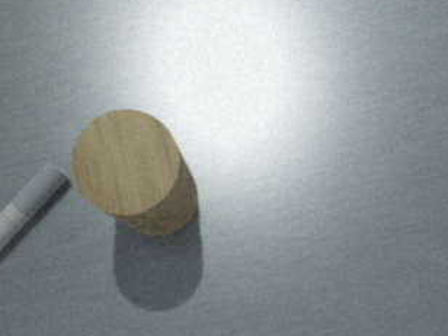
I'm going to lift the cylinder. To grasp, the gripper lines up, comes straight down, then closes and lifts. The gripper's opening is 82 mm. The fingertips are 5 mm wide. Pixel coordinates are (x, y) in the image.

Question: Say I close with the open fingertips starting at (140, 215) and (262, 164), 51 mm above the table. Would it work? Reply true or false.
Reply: false
